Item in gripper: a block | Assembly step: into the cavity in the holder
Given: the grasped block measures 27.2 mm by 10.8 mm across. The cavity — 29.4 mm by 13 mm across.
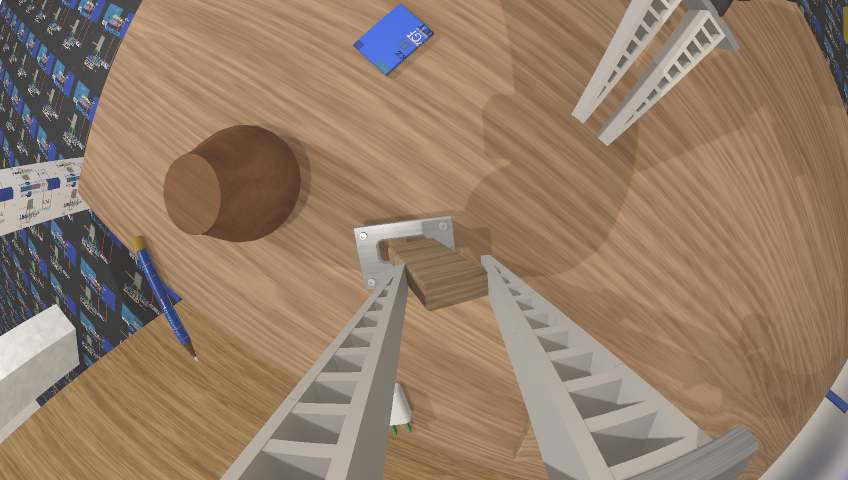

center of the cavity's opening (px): [403, 249]
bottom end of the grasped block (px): [412, 251]
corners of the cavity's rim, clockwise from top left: [377, 241], [426, 236], [428, 256], [380, 262]
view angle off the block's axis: 22 degrees
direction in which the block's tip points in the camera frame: [-0.31, -0.21, 0.93]
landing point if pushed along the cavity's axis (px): [413, 245]
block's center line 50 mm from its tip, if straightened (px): [406, 285]
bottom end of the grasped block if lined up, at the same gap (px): [401, 255]

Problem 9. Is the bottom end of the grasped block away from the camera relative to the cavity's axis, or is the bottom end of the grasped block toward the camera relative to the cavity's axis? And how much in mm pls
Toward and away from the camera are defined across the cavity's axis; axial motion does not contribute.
toward, 4.2 mm

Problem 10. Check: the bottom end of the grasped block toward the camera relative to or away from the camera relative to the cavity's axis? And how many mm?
toward, 4.2 mm

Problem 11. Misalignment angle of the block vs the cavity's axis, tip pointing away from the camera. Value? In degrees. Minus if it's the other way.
6

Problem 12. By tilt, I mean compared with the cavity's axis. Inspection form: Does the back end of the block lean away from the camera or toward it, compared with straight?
The back end leans 6° toward the camera.

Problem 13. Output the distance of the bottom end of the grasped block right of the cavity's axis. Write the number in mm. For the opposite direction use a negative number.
5.5
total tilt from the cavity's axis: 19 degrees
